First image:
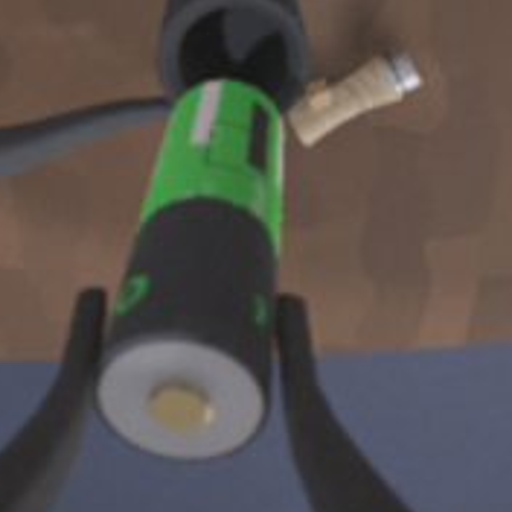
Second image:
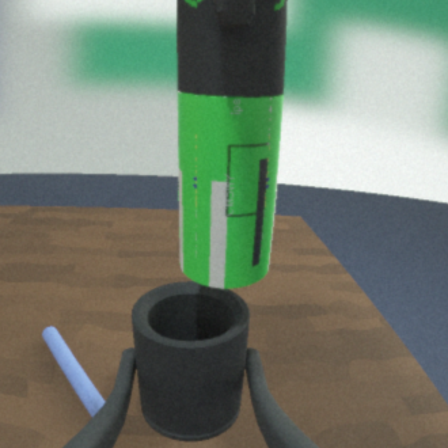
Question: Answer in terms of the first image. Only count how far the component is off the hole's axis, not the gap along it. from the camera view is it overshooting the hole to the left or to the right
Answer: to the left

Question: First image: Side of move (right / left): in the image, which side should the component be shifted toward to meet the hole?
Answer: Right

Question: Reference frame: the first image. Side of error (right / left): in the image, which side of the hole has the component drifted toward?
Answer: Left

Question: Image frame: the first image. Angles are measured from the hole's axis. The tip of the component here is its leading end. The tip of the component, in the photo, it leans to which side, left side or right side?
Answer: right

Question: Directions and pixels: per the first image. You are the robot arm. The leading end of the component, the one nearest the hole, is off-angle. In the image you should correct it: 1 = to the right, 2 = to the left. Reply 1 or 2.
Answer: 2

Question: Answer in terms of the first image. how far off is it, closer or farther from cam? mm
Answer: farther, 8 mm

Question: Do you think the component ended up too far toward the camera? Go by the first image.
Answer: No
